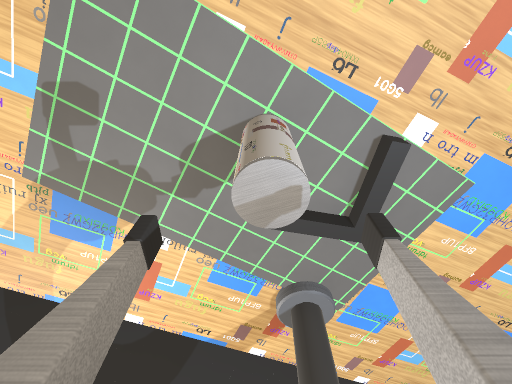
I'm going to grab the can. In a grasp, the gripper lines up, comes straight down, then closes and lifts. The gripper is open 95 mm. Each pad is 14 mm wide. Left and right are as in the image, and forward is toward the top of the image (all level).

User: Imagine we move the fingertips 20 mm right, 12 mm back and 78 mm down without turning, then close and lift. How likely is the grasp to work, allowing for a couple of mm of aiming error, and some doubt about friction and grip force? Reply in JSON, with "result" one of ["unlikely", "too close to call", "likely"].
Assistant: {"result": "likely"}
